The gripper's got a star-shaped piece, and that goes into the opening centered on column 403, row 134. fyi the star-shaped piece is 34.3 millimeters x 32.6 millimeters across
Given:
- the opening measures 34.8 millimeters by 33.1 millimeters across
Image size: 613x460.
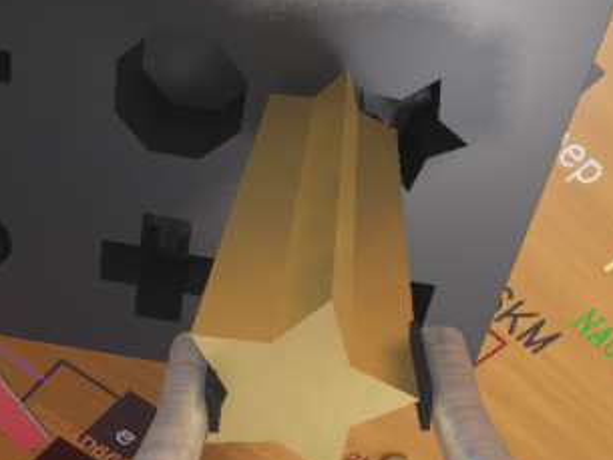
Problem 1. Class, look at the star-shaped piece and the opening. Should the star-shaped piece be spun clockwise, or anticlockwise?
clockwise

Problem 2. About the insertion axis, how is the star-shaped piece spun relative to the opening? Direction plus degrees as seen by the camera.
CCW 12°

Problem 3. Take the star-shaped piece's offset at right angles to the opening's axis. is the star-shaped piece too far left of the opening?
yes

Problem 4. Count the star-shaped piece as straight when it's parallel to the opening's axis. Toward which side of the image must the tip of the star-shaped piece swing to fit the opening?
Left

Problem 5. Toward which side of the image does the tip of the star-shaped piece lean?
Right

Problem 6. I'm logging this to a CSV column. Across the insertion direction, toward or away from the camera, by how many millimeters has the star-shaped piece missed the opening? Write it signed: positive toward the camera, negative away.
7.8

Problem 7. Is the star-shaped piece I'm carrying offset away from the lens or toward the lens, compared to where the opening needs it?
It's offset toward the lens.

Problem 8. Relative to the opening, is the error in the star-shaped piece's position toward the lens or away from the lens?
Toward the lens
